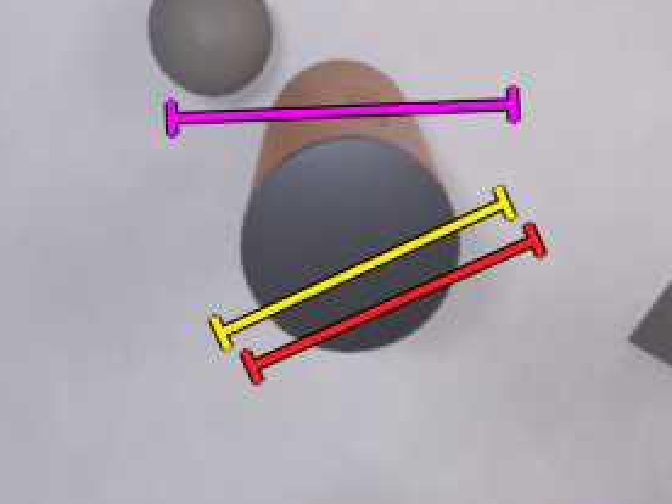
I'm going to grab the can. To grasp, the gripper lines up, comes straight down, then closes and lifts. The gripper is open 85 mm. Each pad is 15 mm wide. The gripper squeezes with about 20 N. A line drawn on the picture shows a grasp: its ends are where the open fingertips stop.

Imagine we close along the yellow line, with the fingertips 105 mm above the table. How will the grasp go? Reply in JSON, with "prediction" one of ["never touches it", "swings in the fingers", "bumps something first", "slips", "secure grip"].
{"prediction": "secure grip"}
